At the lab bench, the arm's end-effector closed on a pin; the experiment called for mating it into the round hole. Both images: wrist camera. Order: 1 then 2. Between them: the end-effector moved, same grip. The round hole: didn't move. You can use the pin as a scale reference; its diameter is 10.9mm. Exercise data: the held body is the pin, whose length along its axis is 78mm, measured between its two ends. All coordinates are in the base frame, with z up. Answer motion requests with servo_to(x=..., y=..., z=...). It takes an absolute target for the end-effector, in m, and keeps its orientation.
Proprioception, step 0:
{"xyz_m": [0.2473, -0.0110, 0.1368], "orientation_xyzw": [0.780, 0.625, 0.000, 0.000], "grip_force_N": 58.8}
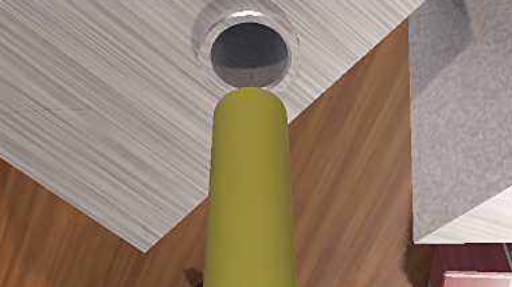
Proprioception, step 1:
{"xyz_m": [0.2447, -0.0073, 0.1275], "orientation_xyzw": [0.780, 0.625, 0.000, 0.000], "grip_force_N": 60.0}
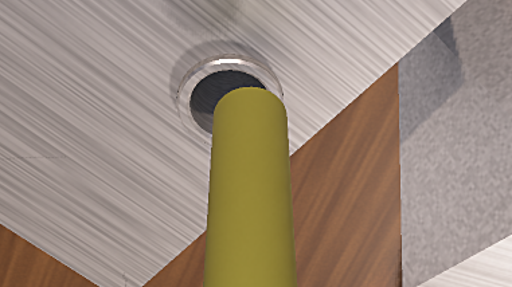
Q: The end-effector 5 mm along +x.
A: servo_to(x=0.2497, y=-0.0073, z=0.1275)
